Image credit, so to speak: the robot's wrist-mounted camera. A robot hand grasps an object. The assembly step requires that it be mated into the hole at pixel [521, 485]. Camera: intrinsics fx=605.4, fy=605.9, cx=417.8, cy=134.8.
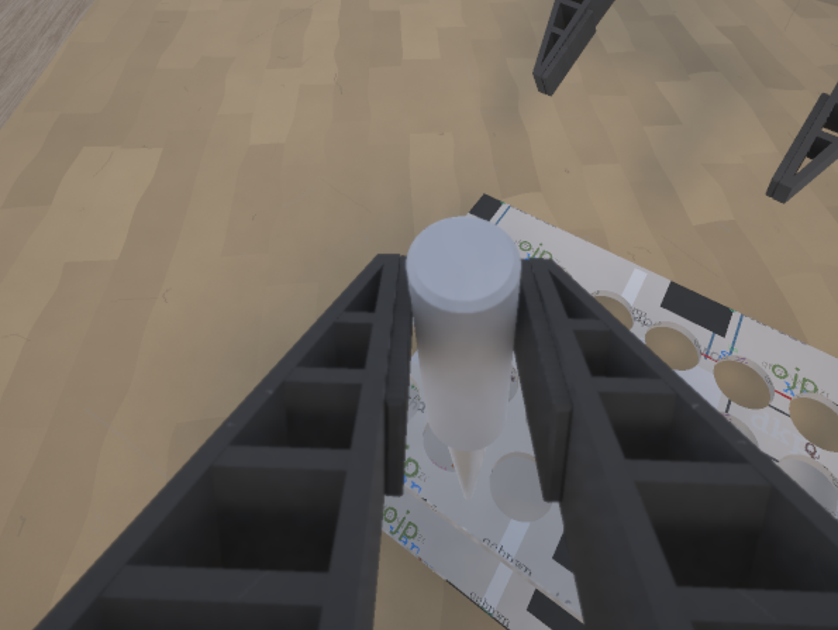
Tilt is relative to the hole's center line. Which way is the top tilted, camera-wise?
Toward the camera.
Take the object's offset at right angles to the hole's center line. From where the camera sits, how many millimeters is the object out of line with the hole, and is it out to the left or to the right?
11.8 mm, to the left
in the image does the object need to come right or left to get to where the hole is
right
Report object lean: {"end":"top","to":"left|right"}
{"end":"top","to":"left"}
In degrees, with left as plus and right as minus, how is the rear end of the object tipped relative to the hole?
+3°
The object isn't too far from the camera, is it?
No, it isn't.
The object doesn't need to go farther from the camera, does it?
Yes, it does.
